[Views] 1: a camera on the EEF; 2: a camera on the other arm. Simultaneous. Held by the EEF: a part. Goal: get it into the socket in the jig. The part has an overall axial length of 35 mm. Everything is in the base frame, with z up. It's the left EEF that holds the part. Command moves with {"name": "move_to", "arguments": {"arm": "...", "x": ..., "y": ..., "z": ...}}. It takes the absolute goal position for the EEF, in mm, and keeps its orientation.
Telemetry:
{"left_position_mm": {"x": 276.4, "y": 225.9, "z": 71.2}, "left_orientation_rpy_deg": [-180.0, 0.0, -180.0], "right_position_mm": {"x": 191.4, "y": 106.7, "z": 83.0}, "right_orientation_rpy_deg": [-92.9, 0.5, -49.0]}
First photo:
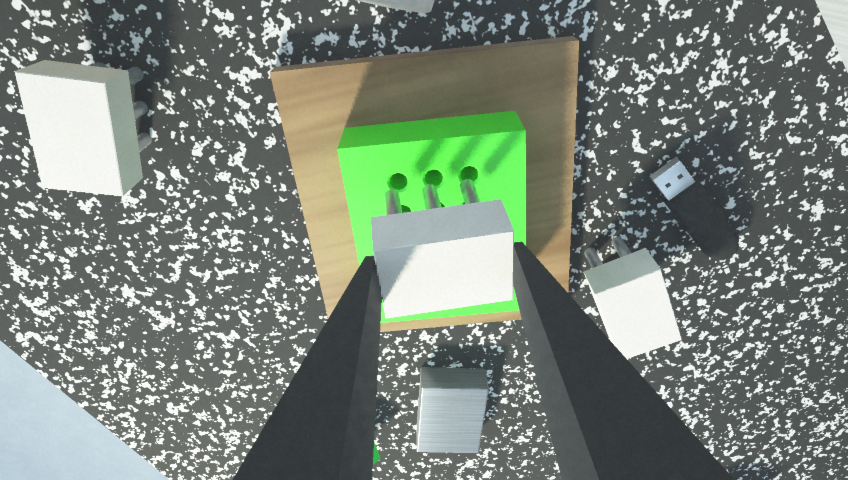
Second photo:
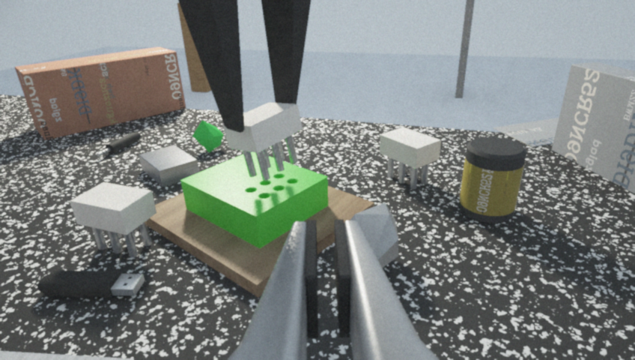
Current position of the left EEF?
{"x": 276.4, "y": 225.9, "z": 71.2}
